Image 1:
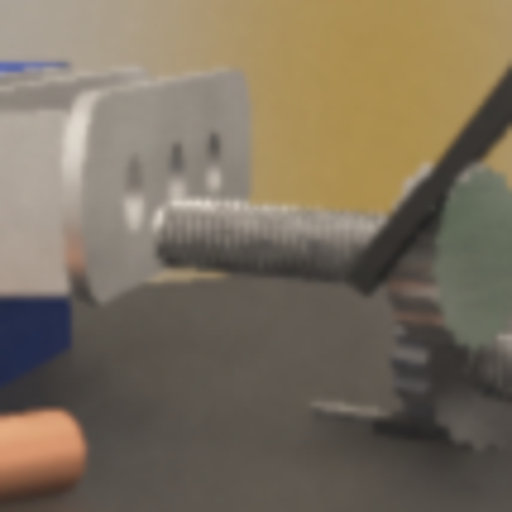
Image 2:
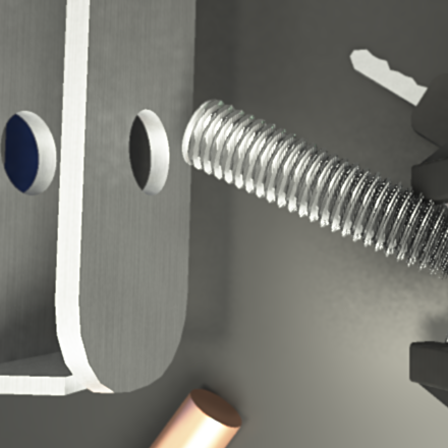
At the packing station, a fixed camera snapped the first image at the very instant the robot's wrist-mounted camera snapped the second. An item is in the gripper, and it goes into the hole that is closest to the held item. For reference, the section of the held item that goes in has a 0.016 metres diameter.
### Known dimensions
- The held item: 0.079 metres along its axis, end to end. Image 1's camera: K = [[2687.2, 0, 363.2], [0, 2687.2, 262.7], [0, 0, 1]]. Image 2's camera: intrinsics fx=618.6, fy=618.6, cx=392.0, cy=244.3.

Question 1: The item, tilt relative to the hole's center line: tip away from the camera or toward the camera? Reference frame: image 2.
away
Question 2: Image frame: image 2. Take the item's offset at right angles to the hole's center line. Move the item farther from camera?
No
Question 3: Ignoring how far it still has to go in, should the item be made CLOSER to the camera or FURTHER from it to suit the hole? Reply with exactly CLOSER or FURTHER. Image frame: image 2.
CLOSER
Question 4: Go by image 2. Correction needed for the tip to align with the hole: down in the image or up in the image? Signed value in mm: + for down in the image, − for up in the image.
4.4
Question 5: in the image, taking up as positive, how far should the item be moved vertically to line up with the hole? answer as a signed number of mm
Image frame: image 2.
-4.4 mm
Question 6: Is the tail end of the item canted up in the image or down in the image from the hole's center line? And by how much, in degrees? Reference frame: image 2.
down, 24 degrees
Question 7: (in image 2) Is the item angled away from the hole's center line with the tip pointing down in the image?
no
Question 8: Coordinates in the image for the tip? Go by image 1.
(171, 234)
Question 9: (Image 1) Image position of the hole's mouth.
(134, 193)
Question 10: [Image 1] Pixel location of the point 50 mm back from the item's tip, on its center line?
(361, 249)
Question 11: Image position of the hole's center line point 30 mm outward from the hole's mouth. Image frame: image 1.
(268, 195)
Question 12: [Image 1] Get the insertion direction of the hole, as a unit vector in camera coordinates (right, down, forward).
[-0.99, -0.02, 0.14]
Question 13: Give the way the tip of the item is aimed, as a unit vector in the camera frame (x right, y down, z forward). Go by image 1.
[-0.85, -0.07, 0.53]
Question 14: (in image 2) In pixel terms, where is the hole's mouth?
(150, 153)
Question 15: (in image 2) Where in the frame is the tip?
(201, 131)
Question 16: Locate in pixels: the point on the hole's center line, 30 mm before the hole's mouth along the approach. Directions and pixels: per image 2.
(294, 152)
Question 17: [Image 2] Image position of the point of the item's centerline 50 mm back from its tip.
(407, 225)
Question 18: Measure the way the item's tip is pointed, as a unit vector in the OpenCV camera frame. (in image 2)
[-0.90, -0.42, 0.09]
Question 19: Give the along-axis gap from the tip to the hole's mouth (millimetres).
6.9 mm
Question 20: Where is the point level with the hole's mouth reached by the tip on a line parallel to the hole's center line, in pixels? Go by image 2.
(171, 131)
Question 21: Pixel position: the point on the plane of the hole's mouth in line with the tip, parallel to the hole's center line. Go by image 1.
(141, 233)
